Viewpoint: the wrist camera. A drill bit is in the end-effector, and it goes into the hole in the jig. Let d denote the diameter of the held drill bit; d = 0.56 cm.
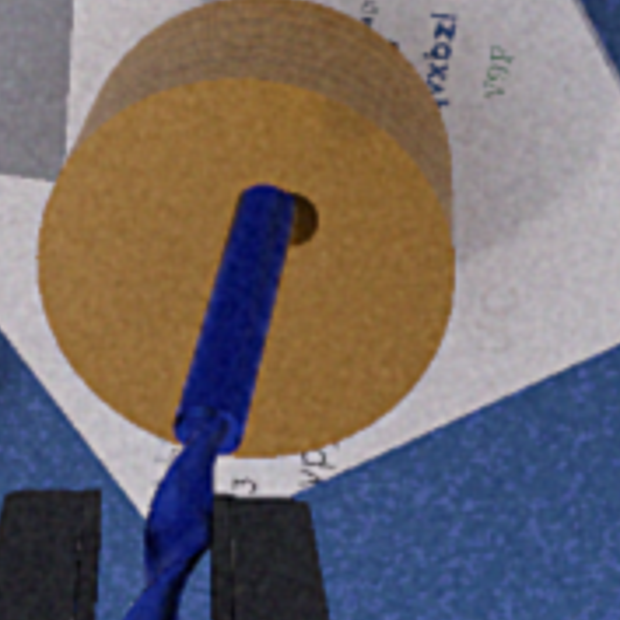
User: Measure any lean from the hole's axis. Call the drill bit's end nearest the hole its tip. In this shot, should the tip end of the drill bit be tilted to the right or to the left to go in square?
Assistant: It should be tilted to the left.

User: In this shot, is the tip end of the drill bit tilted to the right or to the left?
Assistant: It's tilted to the right.

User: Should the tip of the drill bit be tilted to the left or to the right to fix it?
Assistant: The tip should be tilted to the left.

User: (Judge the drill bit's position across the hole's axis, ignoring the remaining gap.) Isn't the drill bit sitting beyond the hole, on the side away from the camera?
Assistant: No

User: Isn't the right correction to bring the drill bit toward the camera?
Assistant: No

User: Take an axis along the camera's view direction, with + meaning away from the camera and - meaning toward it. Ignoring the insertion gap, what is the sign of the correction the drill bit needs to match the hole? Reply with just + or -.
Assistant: +

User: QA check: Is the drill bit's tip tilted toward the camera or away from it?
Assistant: The tip is tilted 13° toward the camera.

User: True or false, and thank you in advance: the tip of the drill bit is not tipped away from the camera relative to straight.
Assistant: True

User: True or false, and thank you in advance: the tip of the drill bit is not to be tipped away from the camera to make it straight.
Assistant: False

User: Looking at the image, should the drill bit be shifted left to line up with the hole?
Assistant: No

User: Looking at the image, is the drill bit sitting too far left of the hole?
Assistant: Yes

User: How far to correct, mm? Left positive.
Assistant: -2 mm
